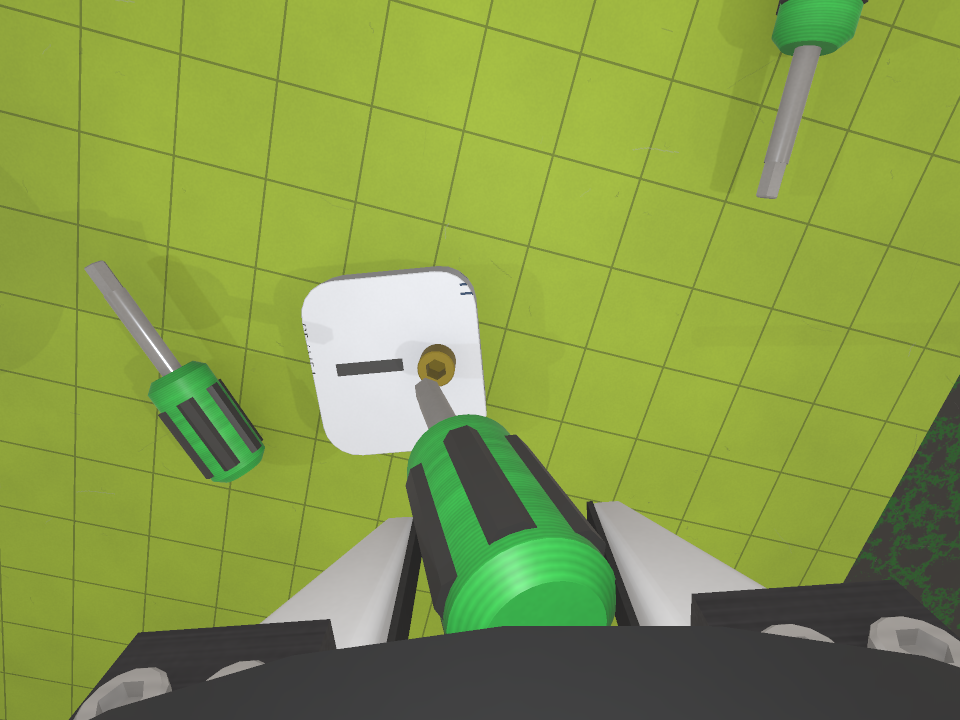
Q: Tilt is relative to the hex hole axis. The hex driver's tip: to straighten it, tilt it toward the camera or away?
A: Toward, by 5°.
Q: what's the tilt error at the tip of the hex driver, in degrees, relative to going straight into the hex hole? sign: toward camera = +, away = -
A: -5°
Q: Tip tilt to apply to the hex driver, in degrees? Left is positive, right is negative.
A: -14°
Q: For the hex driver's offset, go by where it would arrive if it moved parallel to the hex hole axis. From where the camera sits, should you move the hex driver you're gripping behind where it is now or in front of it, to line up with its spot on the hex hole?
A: Behind
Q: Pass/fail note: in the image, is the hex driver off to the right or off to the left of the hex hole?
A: Off to the left
